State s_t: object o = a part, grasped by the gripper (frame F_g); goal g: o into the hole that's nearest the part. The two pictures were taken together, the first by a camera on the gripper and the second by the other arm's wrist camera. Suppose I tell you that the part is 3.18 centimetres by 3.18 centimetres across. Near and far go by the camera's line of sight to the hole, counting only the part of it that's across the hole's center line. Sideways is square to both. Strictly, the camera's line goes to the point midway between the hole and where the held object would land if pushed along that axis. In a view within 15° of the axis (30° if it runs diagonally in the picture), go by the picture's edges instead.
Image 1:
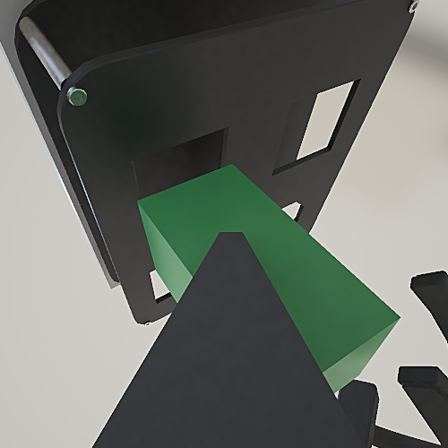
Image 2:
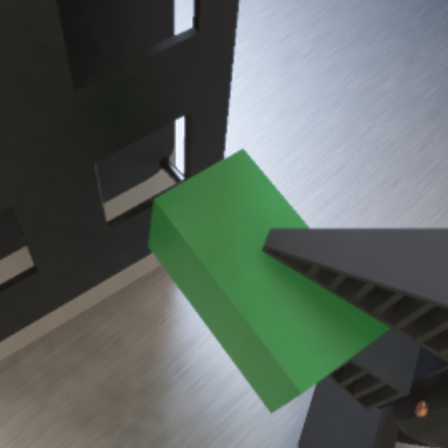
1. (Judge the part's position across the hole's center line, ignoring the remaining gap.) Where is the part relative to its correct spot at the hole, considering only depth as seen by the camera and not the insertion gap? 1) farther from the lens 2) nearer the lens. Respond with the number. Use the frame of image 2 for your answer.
1

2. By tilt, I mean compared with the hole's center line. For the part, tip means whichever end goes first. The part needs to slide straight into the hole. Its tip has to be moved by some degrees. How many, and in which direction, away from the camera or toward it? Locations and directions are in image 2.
10 degrees, away from the camera.

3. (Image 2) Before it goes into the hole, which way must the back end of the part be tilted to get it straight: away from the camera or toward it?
The back end must be tilted 10° toward the camera.

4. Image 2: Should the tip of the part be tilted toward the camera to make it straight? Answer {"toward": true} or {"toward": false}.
{"toward": false}

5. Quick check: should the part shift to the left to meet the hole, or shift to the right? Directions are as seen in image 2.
It should shift to the left.

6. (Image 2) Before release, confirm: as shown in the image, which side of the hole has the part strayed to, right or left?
Right
